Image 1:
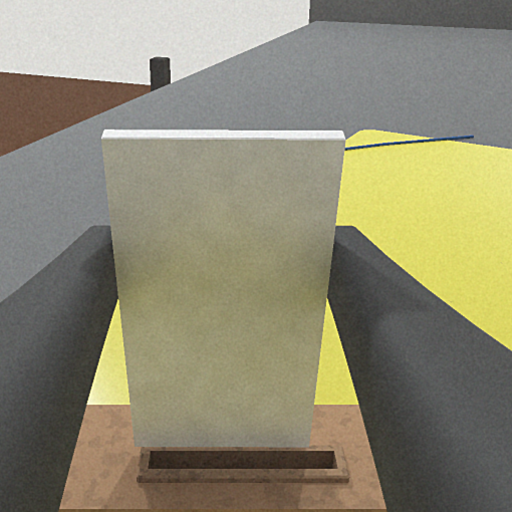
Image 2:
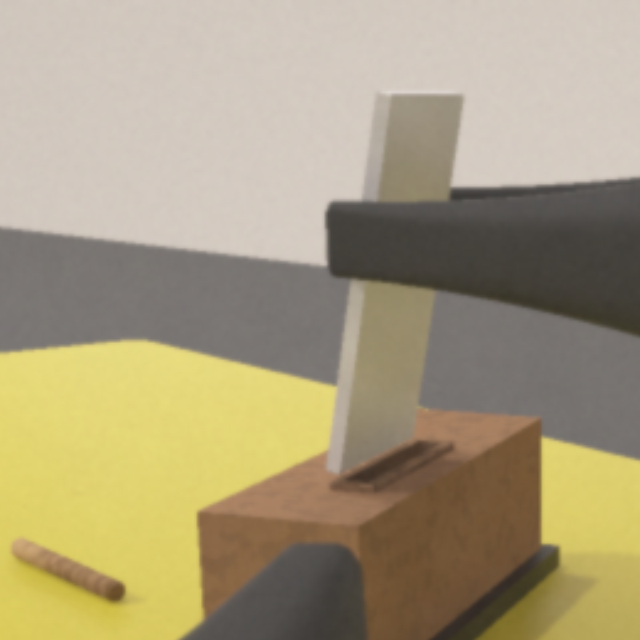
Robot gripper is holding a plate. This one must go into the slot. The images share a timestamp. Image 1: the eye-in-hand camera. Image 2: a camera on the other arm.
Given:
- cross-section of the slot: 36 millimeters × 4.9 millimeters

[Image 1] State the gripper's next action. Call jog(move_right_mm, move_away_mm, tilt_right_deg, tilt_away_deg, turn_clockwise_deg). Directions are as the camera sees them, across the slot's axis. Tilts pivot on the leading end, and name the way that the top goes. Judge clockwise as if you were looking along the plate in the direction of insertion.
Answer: jog(4.0, -2.9, 0, 10, 0)
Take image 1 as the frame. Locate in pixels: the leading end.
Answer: (221, 441)
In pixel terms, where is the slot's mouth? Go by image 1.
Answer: (242, 459)
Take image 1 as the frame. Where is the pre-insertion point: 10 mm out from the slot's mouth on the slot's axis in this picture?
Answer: (243, 418)
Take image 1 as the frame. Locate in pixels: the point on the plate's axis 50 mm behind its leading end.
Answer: (223, 228)
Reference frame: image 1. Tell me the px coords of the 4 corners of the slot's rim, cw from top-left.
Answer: (150, 450), (334, 450), (338, 468), (147, 468)
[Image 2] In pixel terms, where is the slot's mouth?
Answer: (394, 460)
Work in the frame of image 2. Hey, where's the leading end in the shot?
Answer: (371, 454)
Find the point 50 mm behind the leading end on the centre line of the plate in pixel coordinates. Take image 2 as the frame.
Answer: (409, 184)
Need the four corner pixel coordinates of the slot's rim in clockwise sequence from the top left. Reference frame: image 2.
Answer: (342, 480), (419, 440), (442, 442), (368, 482)
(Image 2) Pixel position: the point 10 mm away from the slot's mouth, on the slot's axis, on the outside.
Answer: (393, 407)
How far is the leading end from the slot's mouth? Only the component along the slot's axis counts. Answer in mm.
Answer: 1.8 mm
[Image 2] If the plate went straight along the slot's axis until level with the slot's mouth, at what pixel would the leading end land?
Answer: (371, 463)
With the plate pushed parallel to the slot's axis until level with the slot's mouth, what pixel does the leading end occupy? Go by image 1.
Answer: (221, 448)
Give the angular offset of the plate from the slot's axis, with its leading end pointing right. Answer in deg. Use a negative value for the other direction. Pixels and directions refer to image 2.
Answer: -9
